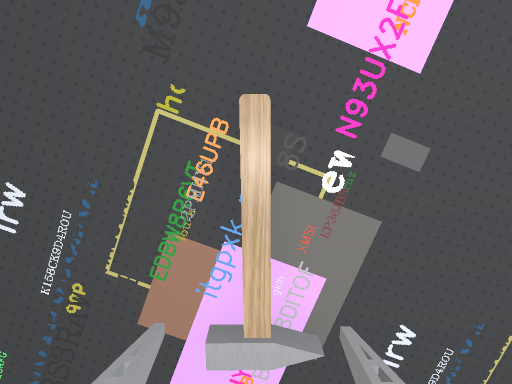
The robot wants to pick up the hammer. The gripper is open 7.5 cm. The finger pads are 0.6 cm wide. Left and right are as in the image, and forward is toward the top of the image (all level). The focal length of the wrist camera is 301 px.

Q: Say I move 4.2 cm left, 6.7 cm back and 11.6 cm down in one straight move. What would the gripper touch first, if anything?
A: Nothing
